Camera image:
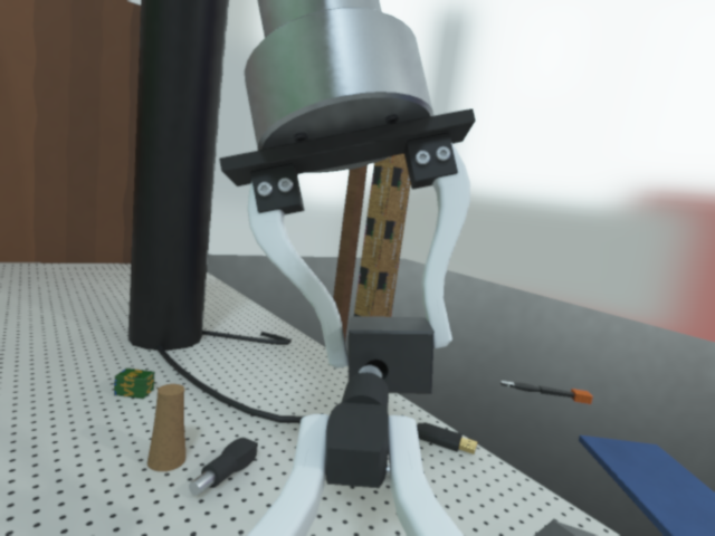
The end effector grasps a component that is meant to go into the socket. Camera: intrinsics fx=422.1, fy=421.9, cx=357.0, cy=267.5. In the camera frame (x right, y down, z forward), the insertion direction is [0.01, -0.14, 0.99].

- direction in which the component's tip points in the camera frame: [0.10, -0.15, 0.98]
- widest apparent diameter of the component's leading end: 23 px
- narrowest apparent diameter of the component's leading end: 22 px
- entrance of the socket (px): x=376, y=371
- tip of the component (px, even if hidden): x=369, y=376
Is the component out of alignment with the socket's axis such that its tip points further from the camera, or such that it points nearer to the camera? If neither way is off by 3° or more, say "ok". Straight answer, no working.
ok
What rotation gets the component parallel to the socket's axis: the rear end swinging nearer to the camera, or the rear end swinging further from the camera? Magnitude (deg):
0°
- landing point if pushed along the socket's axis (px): x=369, y=370
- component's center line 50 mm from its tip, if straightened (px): x=374, y=465
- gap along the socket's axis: 6.0 mm
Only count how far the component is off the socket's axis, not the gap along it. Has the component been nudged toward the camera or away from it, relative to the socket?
Toward it
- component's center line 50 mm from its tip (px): x=353, y=466
